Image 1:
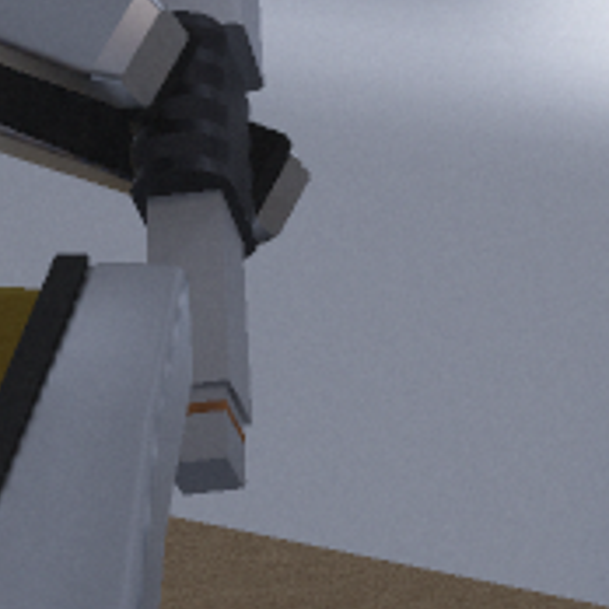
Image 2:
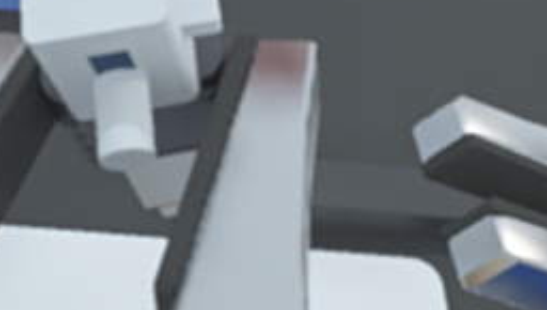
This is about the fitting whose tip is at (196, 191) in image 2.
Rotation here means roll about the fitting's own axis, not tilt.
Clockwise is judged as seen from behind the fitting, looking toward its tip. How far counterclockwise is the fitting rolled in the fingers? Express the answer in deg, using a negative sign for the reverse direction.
13
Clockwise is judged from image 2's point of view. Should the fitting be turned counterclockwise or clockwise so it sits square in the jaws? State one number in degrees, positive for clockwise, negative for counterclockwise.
13
